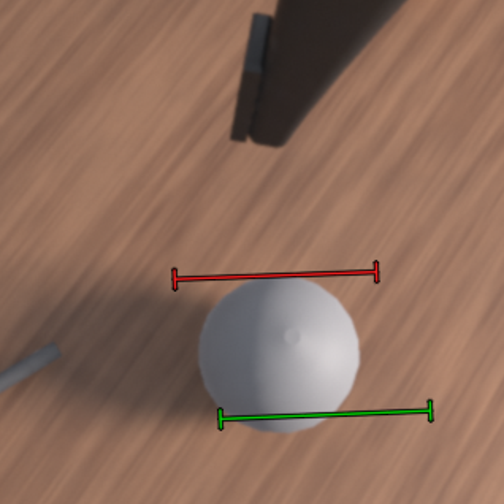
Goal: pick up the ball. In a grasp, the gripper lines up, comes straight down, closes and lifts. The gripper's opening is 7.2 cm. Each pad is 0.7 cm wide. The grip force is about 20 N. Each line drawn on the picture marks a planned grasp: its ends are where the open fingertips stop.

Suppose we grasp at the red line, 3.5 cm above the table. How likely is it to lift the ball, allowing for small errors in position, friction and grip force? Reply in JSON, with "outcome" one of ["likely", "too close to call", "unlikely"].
{"outcome": "unlikely"}
